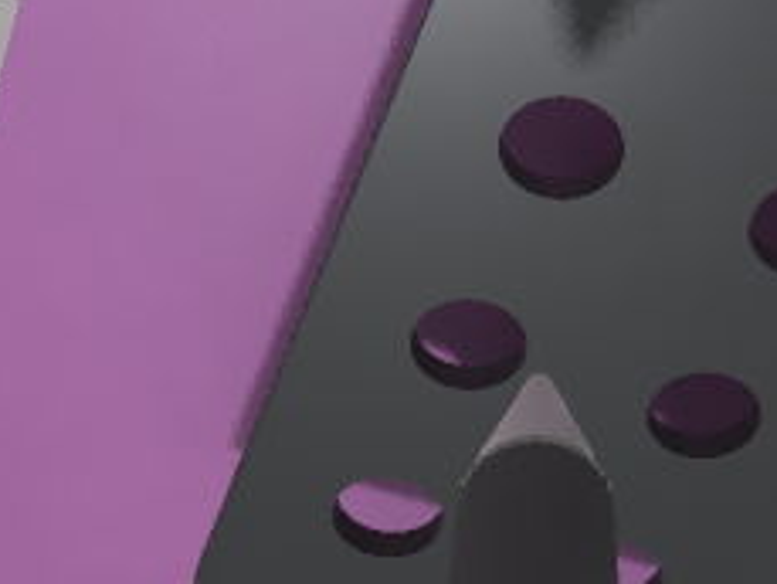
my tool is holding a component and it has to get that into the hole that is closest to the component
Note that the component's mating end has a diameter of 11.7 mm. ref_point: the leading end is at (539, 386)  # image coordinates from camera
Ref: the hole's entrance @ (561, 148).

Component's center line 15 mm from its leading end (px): (536, 496)
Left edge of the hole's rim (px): (498, 147)
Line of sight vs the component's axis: 30°
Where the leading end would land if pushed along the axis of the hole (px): (547, 156)

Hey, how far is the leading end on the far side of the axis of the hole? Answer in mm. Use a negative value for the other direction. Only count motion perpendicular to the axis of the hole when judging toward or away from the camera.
1.1

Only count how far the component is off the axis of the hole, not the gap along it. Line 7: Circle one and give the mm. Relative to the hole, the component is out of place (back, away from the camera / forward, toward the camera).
Back, away from the camera, 1.1 mm

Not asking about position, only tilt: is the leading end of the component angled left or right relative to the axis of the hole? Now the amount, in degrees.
0°

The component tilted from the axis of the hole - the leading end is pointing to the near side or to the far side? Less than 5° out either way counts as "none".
Far side

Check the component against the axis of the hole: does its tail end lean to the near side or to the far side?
Near side
